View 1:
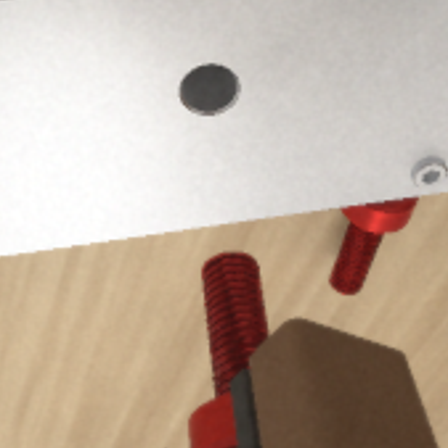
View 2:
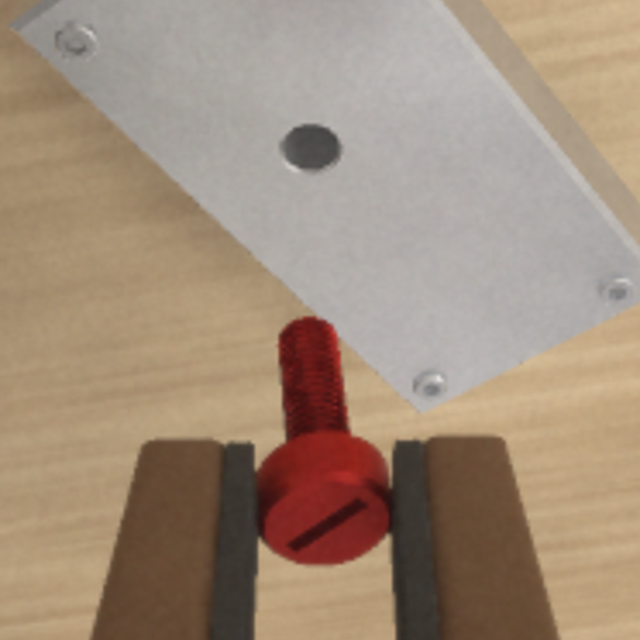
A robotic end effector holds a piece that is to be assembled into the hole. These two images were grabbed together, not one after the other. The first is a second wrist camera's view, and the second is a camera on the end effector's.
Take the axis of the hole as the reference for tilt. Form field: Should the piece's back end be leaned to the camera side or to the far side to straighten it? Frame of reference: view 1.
The back end should be leaned 5° to the camera side.
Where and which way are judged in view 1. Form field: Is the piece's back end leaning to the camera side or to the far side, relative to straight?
The back end leans 5° to the far side.
